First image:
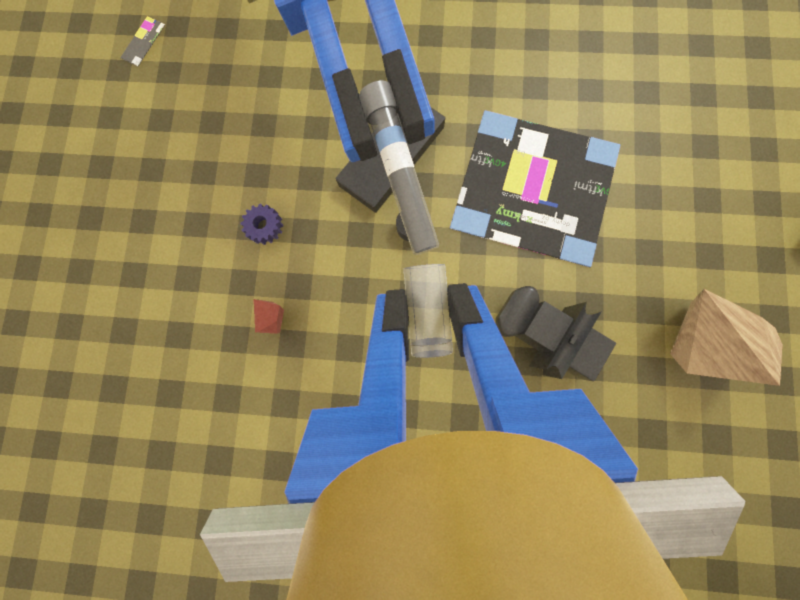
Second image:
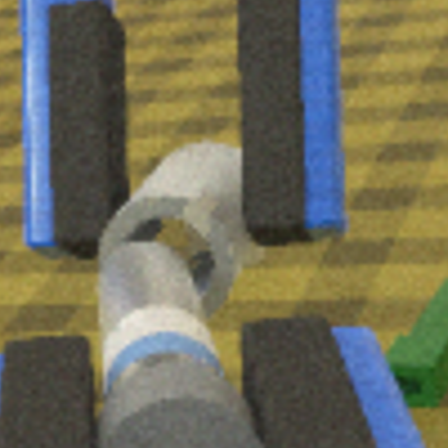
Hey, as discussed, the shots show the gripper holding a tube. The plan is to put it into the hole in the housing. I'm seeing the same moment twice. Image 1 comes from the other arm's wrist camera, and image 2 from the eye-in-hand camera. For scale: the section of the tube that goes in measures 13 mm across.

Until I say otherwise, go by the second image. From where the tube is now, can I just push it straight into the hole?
Not yet. Swing the tube's rear end 13° left and 3° toward the bottom of the picture, pivoting on its tip. Move the tube 1.8 mm right and 1.3 mm toward the top of the picture. Then guide it straight in.
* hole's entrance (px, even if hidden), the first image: [424, 266]
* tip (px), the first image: [426, 251]
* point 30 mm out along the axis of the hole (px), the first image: [418, 202]
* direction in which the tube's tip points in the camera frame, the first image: [0.31, 0.95, 0.03]
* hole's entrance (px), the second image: [165, 264]
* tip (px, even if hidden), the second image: [144, 285]
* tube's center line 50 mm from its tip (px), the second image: [164, 390]
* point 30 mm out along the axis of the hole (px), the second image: [126, 325]
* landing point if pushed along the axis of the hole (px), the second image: [153, 272]
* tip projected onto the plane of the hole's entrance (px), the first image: [428, 266]
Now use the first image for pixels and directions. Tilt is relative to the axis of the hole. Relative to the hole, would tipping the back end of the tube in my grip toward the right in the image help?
Yes
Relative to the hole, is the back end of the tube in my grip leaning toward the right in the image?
No
